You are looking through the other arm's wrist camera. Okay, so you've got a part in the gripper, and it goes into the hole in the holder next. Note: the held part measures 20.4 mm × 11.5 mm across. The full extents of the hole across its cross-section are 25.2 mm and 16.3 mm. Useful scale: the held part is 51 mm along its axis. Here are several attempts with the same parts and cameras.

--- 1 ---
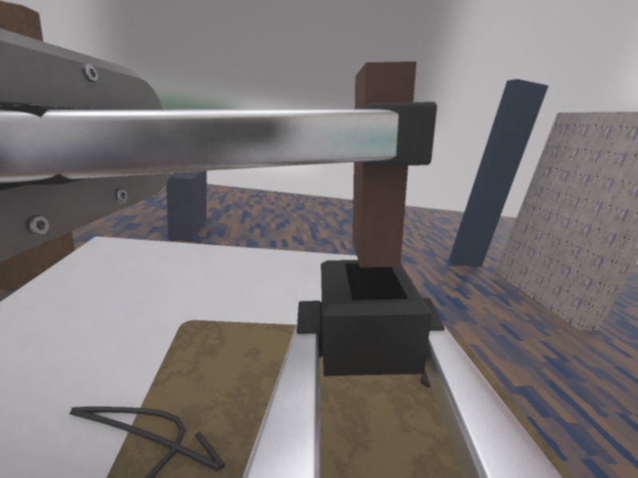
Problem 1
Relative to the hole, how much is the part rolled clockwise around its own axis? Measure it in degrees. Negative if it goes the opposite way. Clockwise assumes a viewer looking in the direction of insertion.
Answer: 0

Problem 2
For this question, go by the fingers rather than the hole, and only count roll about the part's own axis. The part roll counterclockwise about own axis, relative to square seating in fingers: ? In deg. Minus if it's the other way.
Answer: 0

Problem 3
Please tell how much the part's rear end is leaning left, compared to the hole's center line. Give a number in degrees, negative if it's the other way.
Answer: 0

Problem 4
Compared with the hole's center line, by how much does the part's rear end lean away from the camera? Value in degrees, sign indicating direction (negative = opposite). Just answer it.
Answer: 0

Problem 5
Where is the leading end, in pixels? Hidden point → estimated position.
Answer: (374, 252)

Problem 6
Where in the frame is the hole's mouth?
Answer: (372, 279)

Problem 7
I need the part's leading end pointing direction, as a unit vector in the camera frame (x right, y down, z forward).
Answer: [0.02, 0.94, 0.35]

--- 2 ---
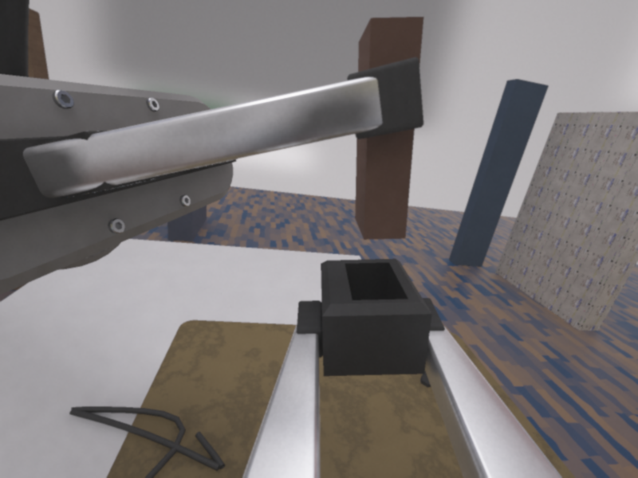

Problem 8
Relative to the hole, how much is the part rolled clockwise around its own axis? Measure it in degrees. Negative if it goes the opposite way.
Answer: 0

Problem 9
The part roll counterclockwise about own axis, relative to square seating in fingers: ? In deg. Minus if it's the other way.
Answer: +15

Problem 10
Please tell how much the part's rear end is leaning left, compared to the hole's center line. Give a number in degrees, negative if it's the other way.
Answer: 0

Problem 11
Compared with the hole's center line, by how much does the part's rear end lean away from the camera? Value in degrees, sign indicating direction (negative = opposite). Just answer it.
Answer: 0

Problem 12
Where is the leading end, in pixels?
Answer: (377, 227)

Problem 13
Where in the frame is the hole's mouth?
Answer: (372, 279)

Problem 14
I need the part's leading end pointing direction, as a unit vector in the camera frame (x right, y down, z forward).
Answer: [0.02, 0.94, 0.35]

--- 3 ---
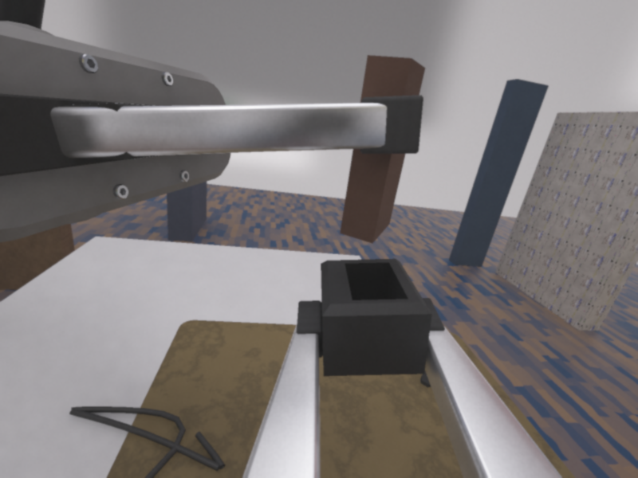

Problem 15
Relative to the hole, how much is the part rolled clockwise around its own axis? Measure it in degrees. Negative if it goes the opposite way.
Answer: +27

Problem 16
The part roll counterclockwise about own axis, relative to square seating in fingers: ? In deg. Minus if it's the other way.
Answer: -13

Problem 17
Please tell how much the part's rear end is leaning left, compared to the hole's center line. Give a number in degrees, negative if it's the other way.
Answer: -8

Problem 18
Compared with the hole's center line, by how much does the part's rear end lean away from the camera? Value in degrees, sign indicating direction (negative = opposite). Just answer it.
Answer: -4

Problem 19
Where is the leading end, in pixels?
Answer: (366, 228)

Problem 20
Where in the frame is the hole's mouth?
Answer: (372, 279)

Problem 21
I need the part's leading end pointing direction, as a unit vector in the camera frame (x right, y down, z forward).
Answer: [-0.11, 0.89, 0.43]

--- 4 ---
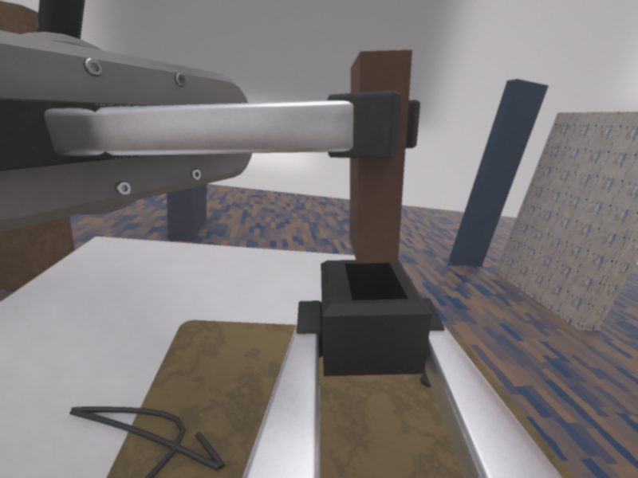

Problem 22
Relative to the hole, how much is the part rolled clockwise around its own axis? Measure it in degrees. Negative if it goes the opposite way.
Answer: 0

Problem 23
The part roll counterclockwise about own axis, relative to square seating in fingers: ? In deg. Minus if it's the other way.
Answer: +25

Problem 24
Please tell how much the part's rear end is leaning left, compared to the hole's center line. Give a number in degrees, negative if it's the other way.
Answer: 0

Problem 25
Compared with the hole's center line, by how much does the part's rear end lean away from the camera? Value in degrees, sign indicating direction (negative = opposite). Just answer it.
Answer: 0

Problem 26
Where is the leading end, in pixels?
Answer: (371, 249)

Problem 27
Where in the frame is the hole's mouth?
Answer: (372, 279)

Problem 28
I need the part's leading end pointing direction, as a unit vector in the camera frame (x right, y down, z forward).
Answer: [0.03, 0.94, 0.35]

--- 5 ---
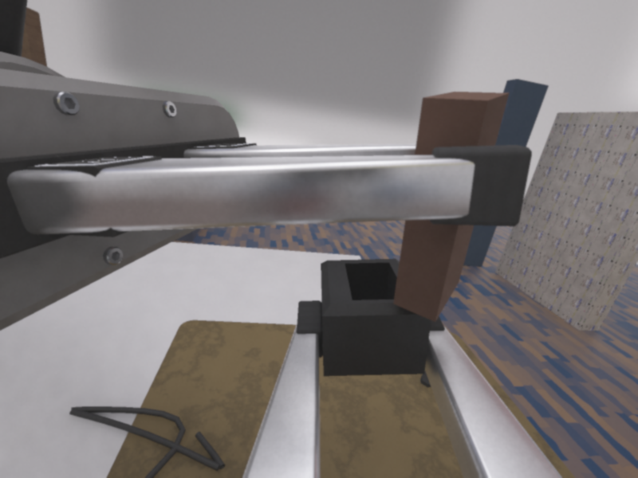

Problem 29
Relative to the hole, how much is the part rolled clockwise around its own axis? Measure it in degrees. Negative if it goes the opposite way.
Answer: +38

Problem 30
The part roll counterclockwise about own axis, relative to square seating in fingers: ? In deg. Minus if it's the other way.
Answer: -23

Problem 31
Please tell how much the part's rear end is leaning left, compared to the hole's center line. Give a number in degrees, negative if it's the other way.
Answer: -3

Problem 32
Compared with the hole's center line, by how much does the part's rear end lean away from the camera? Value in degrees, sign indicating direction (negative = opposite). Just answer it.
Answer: -8

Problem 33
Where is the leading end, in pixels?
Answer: (427, 292)

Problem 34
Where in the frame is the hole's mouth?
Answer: (372, 279)

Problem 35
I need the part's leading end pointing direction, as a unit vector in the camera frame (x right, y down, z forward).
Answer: [0.01, 0.87, 0.49]

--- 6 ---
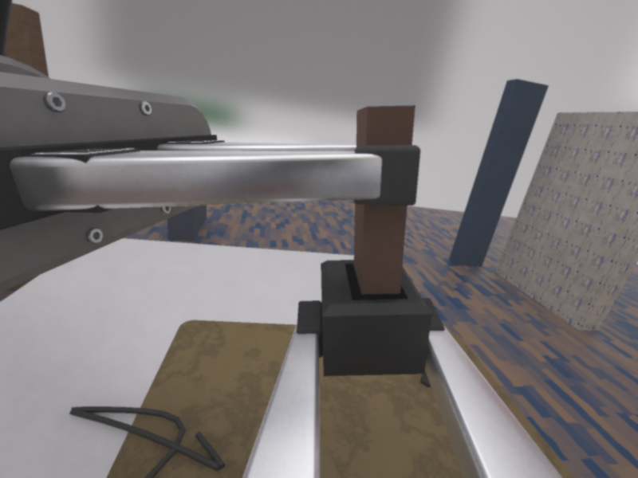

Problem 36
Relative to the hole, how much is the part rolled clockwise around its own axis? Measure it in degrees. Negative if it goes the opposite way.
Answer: 0

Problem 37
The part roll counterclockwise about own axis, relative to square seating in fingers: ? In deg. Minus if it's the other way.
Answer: +11

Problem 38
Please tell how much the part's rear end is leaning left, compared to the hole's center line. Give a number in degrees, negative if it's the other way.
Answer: 0

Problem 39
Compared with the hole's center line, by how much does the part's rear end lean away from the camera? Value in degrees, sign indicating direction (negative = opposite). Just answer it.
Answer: 0

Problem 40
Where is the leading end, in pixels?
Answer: (374, 277)

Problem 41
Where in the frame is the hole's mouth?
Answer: (372, 279)

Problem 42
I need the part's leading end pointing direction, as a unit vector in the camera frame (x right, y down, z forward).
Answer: [0.02, 0.94, 0.35]
